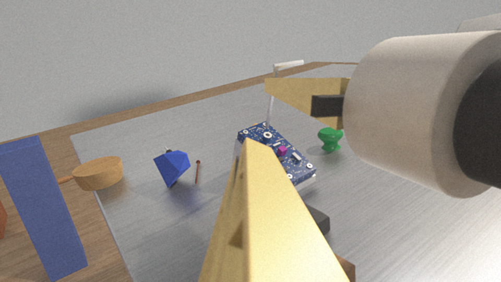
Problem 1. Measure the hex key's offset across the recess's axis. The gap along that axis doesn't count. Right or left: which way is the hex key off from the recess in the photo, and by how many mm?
Left, 2.5 mm
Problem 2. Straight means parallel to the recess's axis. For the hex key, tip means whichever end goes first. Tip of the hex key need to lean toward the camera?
Yes
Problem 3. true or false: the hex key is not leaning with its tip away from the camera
false
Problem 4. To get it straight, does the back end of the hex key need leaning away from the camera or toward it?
Away from the camera
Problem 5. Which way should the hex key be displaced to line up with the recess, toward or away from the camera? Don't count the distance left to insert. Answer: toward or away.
away
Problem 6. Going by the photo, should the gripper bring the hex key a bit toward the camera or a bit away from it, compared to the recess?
A bit away from the camera, 3.0 mm.
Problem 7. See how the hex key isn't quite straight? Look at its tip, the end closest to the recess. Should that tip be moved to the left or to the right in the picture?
Left
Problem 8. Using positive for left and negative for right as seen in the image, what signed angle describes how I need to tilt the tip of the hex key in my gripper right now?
4°
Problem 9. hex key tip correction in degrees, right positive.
-4
